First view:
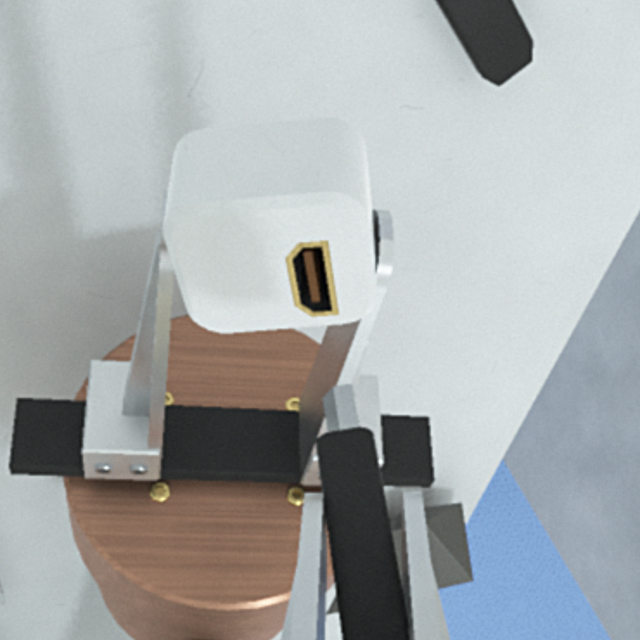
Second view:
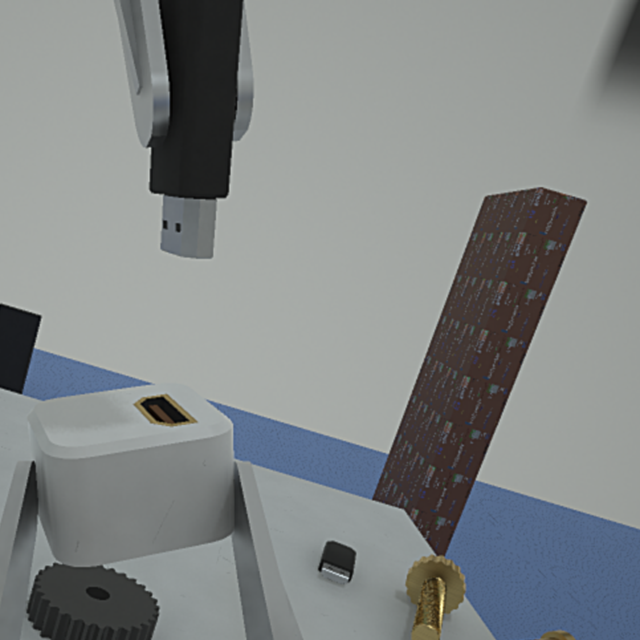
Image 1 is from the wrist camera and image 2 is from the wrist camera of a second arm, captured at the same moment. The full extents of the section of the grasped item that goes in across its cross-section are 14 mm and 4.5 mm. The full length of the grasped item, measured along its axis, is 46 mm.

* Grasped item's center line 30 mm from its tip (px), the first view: (370, 595)
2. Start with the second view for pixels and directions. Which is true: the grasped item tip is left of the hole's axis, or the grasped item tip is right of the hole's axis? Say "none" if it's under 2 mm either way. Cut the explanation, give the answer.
Right
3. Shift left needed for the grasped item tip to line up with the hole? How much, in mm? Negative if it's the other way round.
5
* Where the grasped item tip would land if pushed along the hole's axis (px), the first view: (339, 288)
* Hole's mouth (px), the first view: (311, 280)
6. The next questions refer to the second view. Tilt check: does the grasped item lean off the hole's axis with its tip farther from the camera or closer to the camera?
Closer
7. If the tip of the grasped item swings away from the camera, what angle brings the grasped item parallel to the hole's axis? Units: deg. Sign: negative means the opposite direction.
2
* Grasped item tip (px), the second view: (183, 253)
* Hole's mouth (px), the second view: (161, 410)
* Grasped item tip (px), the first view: (341, 415)
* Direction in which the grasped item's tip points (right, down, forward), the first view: [-0.14, -0.76, 0.64]
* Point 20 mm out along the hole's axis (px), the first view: (311, 373)
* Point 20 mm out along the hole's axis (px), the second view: (155, 295)
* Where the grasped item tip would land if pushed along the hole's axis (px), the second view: (189, 410)
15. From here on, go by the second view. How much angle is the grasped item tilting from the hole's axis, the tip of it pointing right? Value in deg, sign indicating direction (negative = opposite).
-6
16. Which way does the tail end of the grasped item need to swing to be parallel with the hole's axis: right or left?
Left
